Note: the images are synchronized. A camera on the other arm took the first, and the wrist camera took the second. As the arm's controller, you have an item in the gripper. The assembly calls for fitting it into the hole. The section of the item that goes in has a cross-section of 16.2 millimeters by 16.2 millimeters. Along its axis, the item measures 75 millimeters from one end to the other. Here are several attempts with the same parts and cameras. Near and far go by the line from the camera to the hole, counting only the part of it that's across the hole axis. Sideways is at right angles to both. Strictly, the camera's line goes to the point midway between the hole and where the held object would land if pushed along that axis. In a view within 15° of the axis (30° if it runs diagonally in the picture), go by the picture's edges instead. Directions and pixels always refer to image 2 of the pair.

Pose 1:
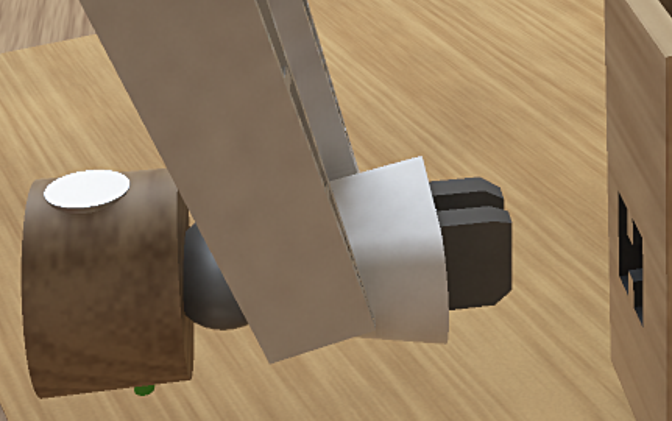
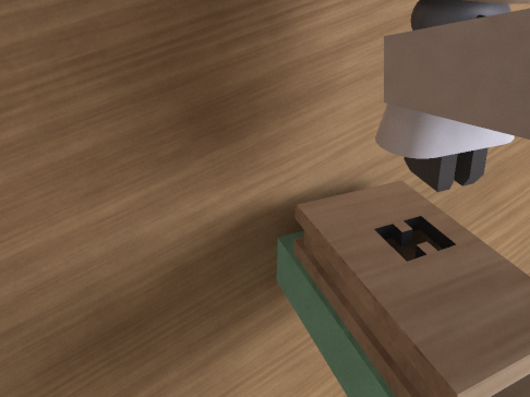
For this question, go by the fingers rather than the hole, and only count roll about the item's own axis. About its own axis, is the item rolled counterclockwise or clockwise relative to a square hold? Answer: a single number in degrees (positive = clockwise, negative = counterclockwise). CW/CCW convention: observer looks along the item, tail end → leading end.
0

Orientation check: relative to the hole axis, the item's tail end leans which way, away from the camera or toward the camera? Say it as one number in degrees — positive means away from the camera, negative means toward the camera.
-1

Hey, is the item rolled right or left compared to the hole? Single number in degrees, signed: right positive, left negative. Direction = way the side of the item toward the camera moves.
0
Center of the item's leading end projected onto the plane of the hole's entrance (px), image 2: (434, 243)

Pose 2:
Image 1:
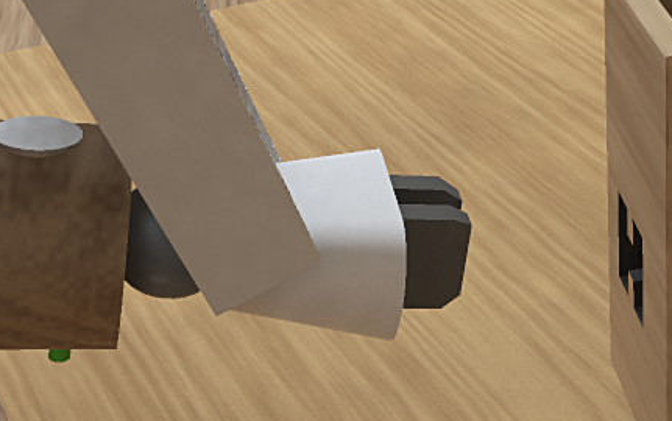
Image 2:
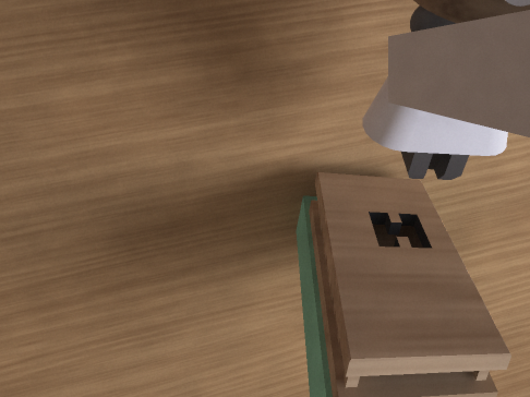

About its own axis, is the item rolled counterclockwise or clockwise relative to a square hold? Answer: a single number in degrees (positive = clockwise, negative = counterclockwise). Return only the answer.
18

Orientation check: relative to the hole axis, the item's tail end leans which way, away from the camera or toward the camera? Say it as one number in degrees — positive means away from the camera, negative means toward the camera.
-11

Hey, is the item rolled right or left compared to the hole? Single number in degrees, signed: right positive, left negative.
1
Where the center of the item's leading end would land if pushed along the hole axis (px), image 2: (402, 246)

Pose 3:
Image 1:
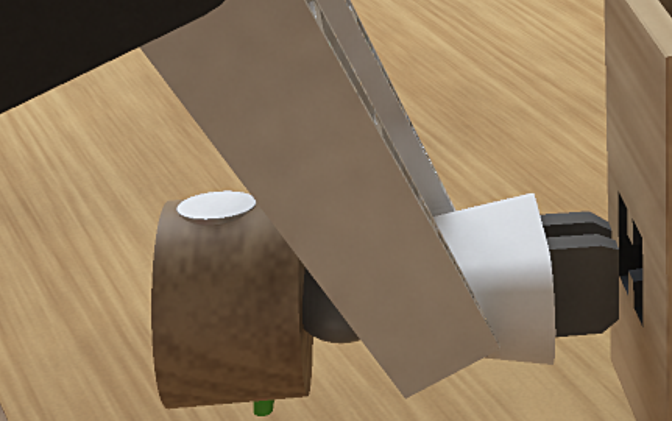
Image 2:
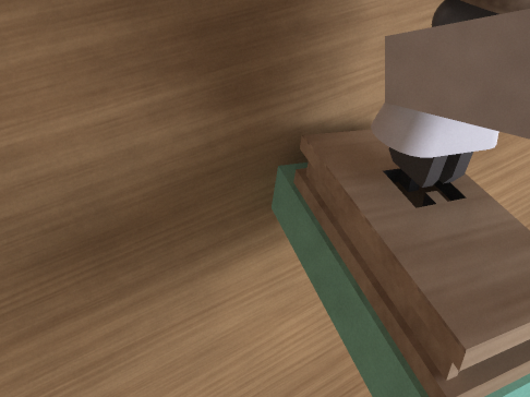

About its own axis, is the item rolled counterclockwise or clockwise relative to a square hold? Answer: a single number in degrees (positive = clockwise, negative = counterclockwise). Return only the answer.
-7

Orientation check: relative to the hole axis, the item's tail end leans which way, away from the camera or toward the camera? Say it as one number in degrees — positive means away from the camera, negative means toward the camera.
2

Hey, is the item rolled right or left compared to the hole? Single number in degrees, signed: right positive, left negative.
7
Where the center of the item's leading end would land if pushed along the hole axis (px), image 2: (420, 180)

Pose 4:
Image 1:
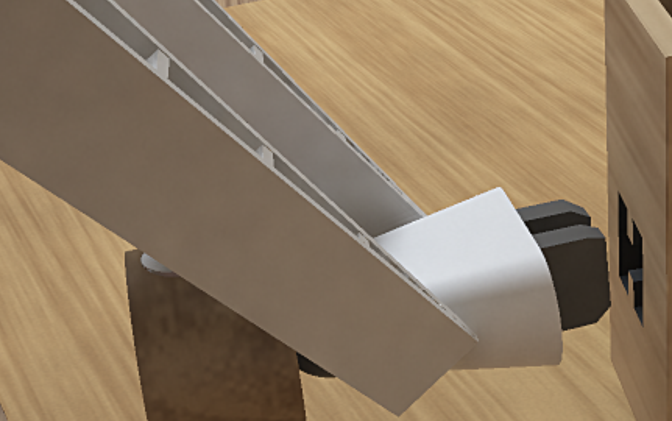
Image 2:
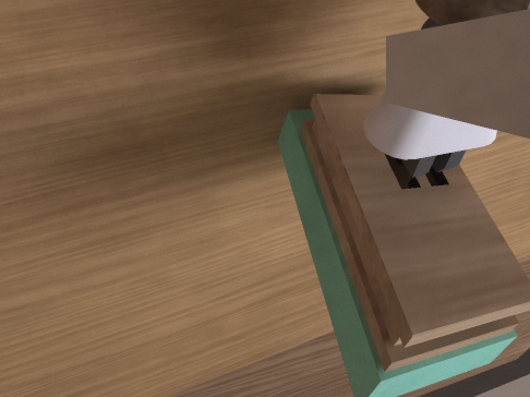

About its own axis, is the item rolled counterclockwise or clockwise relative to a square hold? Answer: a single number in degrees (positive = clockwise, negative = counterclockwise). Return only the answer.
0

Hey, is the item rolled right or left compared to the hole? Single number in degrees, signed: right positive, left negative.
3
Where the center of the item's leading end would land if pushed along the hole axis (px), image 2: (411, 171)
